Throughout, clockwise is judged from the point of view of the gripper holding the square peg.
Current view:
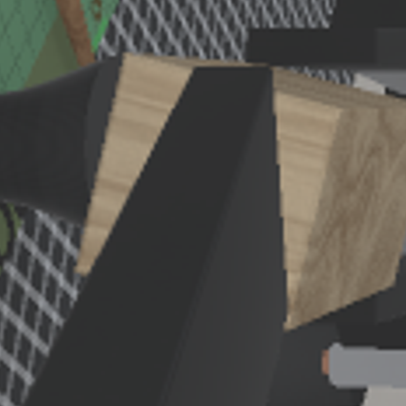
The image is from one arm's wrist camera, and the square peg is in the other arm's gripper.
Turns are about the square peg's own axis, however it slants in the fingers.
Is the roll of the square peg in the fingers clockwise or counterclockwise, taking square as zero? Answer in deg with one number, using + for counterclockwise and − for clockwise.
14
